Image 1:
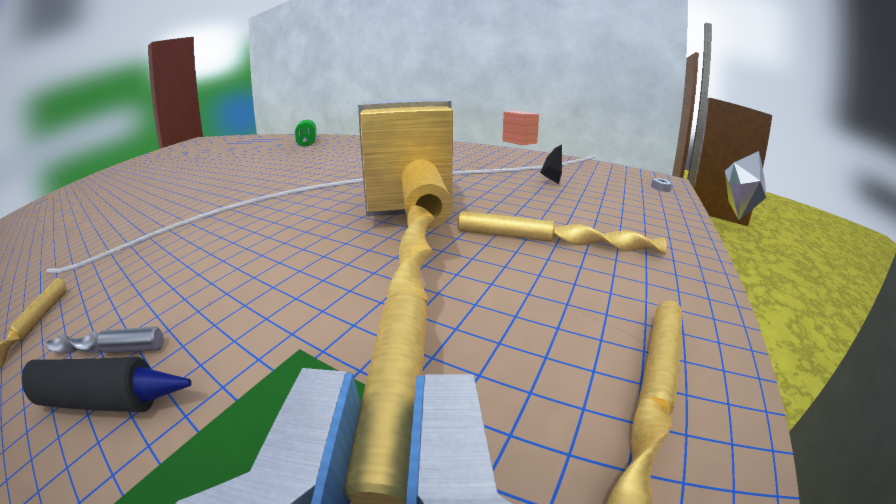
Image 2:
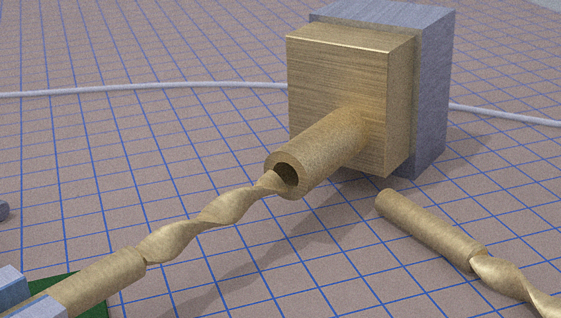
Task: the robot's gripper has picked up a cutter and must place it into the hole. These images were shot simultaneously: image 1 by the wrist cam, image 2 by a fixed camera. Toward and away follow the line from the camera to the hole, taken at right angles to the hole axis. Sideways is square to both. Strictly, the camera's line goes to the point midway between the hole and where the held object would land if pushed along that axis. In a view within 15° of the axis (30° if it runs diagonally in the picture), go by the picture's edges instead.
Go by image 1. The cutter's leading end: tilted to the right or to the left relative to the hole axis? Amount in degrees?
right, 8°
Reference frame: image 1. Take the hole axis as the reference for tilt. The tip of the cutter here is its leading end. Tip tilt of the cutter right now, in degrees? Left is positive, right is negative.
-8°
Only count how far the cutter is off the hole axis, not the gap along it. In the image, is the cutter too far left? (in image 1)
Yes
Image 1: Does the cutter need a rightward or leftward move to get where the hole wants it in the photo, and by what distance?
Rightward, 3 mm
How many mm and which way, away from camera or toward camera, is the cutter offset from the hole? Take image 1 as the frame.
2 mm away from the camera.
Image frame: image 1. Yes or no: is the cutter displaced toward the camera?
No
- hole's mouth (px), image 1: (428, 206)
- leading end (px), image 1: (422, 213)
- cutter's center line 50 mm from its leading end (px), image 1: (410, 279)
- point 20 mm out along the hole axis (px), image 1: (434, 226)
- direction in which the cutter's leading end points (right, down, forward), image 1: [0.00, -0.47, 0.88]
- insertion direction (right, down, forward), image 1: [-0.15, -0.46, 0.88]
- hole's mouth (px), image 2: (285, 176)
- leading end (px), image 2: (277, 181)
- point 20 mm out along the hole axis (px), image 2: (252, 200)
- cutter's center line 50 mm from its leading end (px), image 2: (169, 241)
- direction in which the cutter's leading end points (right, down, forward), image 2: [0.68, -0.36, 0.64]
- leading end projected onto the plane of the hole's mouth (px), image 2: (279, 180)
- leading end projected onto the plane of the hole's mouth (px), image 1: (421, 212)
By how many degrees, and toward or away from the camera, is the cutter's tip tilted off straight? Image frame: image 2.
6 degrees, toward the camera.
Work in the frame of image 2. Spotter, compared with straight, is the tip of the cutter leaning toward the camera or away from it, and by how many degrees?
Toward the camera, 6°
